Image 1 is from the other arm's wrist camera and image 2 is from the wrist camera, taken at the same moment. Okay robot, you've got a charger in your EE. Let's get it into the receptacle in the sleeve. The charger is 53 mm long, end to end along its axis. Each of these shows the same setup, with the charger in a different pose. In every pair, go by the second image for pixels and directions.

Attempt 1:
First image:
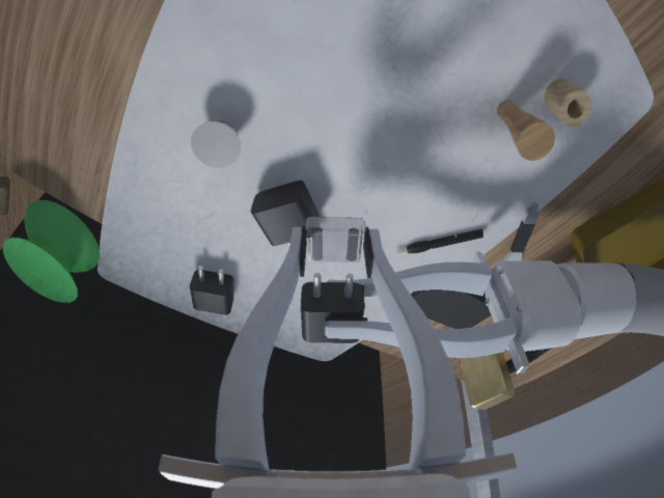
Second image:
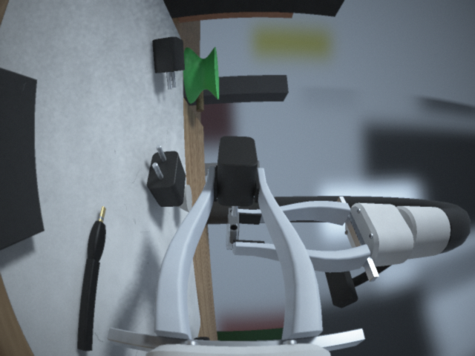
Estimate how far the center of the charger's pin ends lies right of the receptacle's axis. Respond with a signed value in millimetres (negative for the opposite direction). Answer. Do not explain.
0.0

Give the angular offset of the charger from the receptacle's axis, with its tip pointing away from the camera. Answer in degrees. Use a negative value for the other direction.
0

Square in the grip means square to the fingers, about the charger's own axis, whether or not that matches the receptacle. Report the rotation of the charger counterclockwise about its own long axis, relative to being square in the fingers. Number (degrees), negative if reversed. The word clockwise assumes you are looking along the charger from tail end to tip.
0

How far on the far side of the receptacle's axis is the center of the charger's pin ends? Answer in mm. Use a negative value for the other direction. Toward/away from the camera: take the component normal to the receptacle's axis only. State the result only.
0.0

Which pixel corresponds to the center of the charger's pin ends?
[234, 207]

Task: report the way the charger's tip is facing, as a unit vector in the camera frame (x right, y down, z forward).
[-0.05, 0.81, 0.59]

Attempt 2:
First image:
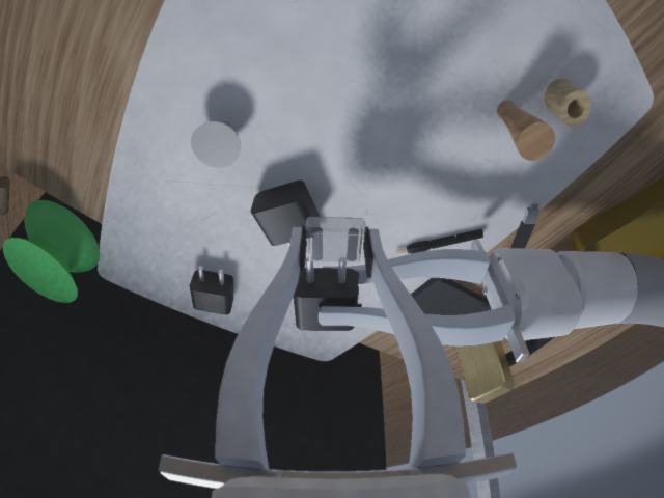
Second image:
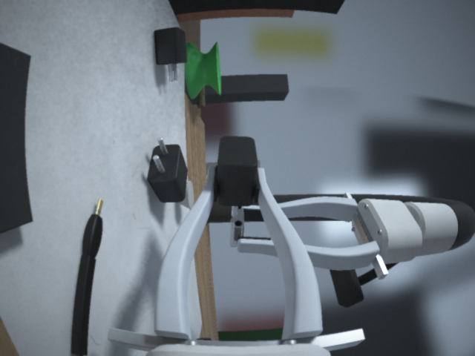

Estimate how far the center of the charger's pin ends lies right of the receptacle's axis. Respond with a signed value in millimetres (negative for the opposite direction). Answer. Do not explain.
-3.5

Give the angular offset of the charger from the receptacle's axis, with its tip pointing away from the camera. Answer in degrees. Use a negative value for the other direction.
0

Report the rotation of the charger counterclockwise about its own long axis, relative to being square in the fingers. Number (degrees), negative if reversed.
0

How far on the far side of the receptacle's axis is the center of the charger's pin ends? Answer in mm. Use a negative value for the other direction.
4.4

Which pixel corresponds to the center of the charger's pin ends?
[234, 206]

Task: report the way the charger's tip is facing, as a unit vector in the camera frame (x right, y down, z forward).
[-0.05, 0.80, 0.60]
